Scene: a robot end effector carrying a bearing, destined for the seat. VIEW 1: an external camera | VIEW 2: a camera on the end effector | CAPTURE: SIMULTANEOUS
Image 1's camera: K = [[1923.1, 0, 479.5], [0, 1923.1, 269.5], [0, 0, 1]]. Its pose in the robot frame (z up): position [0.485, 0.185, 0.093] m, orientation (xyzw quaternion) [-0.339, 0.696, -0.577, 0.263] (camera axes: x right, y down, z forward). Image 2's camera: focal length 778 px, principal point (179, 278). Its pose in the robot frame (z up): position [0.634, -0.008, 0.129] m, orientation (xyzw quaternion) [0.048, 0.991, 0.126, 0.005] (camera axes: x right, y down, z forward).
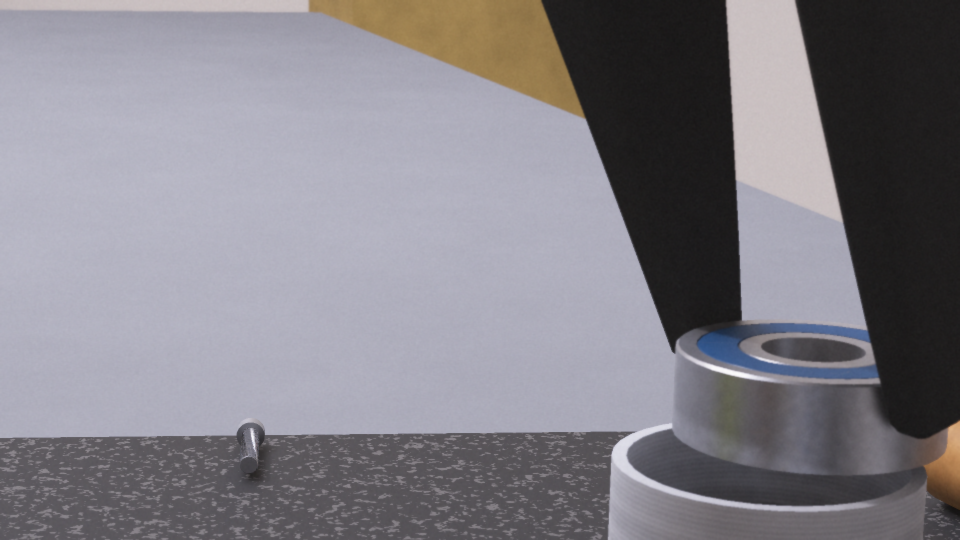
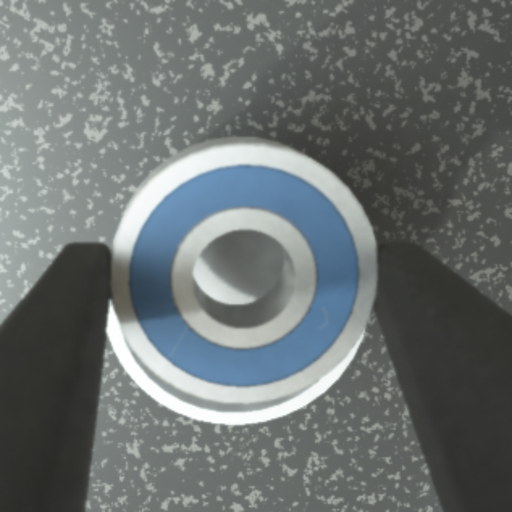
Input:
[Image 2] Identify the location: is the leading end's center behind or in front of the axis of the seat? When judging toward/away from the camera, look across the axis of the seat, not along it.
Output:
In front
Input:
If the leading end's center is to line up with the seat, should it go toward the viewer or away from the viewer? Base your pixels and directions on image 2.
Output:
Away
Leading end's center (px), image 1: (807, 434)
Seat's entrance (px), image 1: (767, 461)
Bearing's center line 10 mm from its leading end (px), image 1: (813, 351)
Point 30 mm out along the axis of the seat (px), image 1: (782, 206)
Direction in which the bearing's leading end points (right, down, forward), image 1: [-0.03, 0.98, 0.20]
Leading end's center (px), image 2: (237, 260)
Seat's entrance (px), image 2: (236, 301)
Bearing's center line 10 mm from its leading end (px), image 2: (243, 279)
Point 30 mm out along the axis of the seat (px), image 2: (259, 386)
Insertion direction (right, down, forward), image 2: [0.00, -0.25, 0.97]
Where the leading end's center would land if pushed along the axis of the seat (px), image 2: (236, 256)
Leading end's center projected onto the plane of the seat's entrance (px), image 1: (806, 453)
